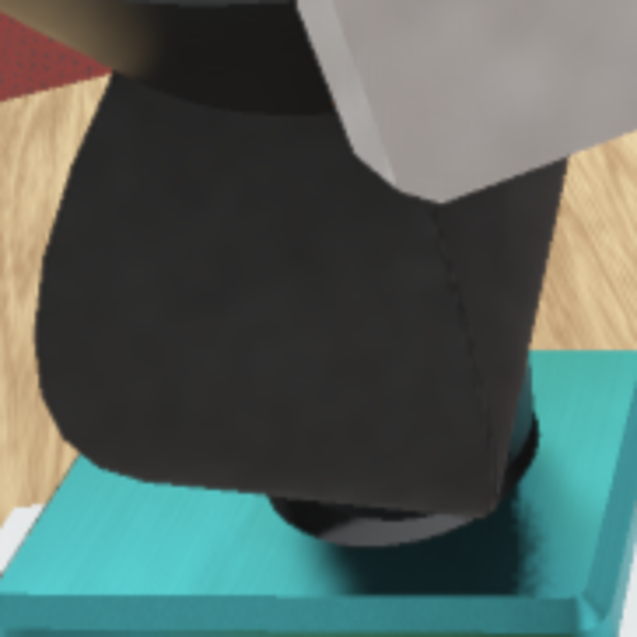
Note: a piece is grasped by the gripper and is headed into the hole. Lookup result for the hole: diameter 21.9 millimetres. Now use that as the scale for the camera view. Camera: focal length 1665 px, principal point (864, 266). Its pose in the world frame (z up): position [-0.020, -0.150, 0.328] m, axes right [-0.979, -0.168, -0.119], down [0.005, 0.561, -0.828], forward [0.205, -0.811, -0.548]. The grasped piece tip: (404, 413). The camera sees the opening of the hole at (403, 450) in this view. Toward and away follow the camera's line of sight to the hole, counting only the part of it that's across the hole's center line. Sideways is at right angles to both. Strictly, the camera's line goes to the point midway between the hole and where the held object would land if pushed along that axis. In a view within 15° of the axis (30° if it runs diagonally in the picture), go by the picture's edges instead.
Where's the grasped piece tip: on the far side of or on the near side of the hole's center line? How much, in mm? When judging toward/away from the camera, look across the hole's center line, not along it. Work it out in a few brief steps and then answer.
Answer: Tip at (404, 413), hole at (403, 450)
Gap along the axis ≈ 3.5 mm
Pushed straight in, it lands at (412, 447)
Its miss has a component of 1.5 px to the far side
Scale that way ≈ 7.67 px/mm
Offset = 1.5 / 7.67 = 0.2 mm
Final answer: far side, 0.2 mm
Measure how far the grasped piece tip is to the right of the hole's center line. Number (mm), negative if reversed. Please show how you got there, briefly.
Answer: Tip at (404, 413), hole at (403, 450)
Gap along the axis ≈ 3.5 mm
Pushed straight in, it lands at (412, 447)
Its miss has a component of 9.6 px right
Scale that way ≈ 12.82 px/mm
Offset = 9.6 / 12.82 = 0.7 mm
Final answer: 0.7
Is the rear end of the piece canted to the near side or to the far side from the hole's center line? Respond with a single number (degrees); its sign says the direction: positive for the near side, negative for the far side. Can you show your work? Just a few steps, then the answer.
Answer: If it were straight, the piece would be seen about 53° from end-on
It's seen about 32° from end-on
Its rear end leans 53 - 32 = 21° to the near side, so its tip points to the far side
Final answer: 21
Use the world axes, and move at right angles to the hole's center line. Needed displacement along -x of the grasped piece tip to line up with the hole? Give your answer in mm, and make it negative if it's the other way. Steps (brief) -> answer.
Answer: Move right ≈ -0.7 mm, along [-0.86, -0.51, -0.08]
Move to the far side ≈ -0.2 mm, along [0.51, -0.86, 0.05]
x: -0.7 × -0.86 + -0.2 × 0.51 = 0.5 mm
Final answer: -0.5
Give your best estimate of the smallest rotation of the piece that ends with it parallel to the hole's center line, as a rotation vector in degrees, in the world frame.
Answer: [17, 12, 2]
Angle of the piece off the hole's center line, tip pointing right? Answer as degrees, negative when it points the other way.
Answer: -2
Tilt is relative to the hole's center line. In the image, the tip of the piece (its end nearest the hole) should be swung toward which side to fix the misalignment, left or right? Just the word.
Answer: right
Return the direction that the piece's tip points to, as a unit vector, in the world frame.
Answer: [0.29, -0.30, -0.91]
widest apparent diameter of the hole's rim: 281 px
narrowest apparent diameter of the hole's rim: 168 px
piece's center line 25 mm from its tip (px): (370, 223)
